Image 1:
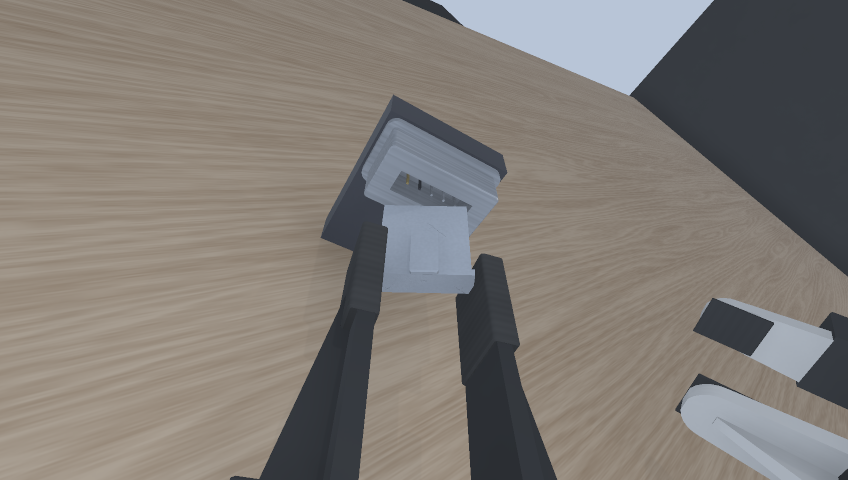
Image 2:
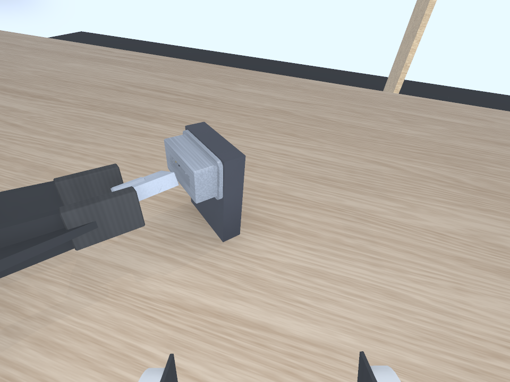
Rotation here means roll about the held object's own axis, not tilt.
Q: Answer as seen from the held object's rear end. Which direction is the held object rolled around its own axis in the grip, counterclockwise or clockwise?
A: Counterclockwise
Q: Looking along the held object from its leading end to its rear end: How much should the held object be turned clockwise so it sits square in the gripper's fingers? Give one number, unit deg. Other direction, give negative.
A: -18.7
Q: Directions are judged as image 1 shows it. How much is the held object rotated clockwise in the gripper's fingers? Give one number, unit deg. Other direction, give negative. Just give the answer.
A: -18.7
